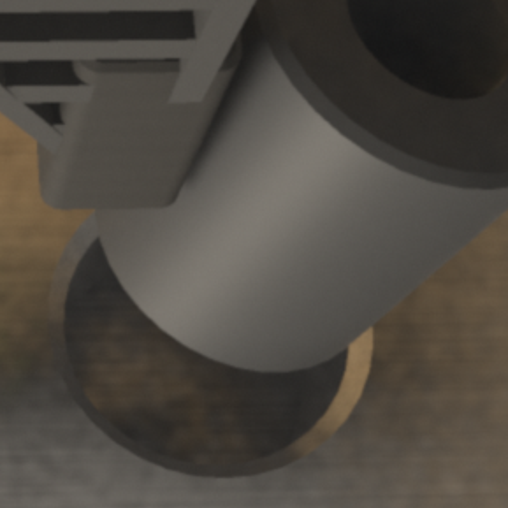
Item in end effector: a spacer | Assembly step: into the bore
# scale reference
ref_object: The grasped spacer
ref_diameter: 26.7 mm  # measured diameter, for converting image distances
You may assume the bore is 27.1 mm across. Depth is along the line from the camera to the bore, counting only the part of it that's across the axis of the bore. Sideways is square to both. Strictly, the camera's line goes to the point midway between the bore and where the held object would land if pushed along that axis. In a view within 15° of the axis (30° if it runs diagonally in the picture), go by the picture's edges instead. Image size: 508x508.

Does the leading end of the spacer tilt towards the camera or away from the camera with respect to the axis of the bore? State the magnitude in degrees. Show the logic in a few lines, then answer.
If it were straight, the spacer would be seen about 27° from end-on
It's seen about 42° from end-on
Its rear end leans 42 - 27 = 15° away from the camera, so its leading end points towards the camera
Answer: 15° towards
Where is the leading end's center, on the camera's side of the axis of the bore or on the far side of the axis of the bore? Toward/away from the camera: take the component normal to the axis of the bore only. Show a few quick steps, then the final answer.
Leading end at (238, 233), bore at (209, 320)
Gap along the axis ≈ 13.3 mm
Pushed straight in, it lands at (206, 289)
Its miss has a component of 25.3 px away from the camera
Scale that way ≈ 9.76 px/mm
Offset = 25.3 / 9.76 = 2.6 mm
Answer: far side
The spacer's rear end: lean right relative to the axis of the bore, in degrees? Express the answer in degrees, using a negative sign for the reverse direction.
8
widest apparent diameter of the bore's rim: 293 px
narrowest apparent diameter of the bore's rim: 263 px
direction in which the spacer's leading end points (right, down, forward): [-0.26, 0.45, 0.86]
